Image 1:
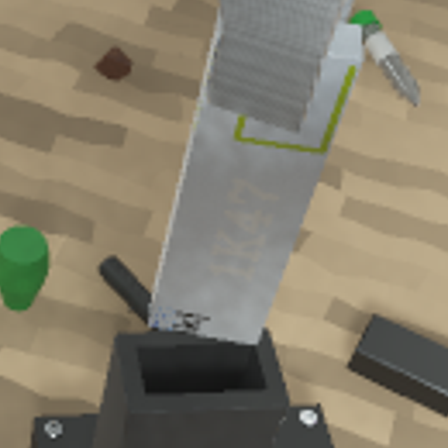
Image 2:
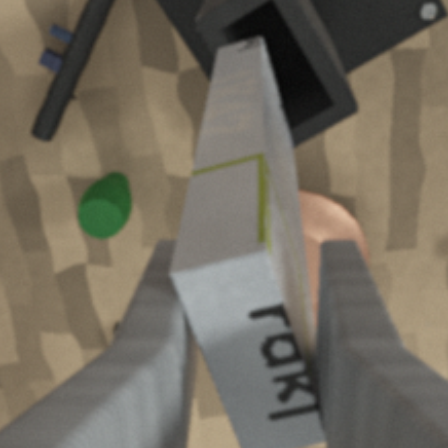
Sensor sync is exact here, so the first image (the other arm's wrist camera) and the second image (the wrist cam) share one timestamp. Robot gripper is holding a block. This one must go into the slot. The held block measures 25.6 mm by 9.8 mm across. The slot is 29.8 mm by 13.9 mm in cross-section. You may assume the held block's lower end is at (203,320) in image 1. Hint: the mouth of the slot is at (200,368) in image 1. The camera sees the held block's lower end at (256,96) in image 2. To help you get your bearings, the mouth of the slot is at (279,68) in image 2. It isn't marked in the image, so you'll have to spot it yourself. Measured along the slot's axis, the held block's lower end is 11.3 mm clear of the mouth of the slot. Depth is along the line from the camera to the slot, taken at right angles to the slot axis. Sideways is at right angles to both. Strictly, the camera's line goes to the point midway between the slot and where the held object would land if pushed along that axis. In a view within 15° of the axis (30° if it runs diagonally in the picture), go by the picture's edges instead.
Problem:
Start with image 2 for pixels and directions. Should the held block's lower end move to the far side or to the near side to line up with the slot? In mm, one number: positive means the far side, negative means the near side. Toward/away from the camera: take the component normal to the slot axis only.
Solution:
-3.2
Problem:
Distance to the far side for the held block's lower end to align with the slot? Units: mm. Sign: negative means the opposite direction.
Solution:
-3.2
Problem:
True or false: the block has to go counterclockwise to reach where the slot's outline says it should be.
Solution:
True.
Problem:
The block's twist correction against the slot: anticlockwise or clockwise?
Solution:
The twist correction is anticlockwise.
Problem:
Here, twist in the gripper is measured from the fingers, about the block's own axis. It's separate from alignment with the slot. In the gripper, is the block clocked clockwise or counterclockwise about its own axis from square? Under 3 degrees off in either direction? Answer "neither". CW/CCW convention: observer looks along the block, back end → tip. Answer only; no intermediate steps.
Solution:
Counterclockwise
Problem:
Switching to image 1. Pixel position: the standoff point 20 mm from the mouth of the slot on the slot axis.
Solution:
(215,320)
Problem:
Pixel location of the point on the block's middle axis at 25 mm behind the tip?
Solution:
(222,255)
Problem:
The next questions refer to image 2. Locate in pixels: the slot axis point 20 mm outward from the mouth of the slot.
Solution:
(281,94)
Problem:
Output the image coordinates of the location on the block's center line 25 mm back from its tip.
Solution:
(256,137)
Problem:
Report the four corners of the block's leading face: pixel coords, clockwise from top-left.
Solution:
(218,48), (261,35), (292,142), (251,153)
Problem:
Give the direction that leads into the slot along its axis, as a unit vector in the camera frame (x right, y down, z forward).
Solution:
[0.00, -0.43, 0.90]
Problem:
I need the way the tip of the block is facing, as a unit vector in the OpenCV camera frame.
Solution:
[0.00, -0.43, 0.90]
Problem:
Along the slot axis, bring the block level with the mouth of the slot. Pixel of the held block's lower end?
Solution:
(256,82)
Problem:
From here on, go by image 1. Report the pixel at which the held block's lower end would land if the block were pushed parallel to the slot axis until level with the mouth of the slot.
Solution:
(195,346)
